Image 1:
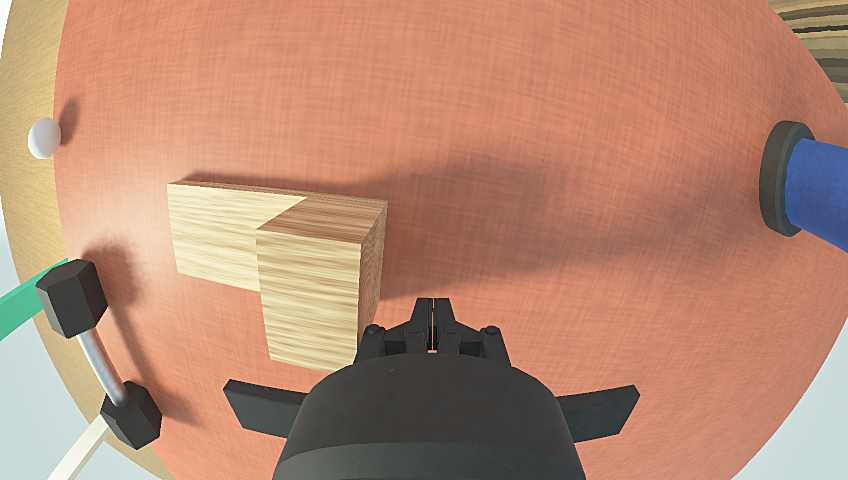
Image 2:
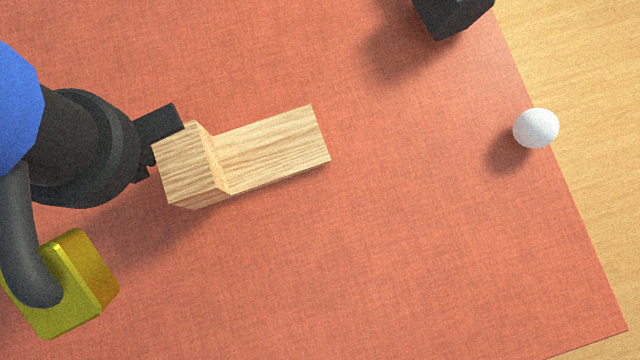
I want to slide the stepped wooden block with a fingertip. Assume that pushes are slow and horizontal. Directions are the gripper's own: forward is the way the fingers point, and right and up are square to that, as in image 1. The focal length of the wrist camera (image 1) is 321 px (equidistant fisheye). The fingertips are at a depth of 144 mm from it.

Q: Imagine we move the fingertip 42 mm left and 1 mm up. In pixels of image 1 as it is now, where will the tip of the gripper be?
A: [343, 304]

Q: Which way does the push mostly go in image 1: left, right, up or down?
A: left

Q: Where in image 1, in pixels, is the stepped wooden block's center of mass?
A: [293, 260]

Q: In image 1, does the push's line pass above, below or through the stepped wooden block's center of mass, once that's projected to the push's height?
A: Below it

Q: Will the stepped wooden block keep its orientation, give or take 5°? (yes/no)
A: no
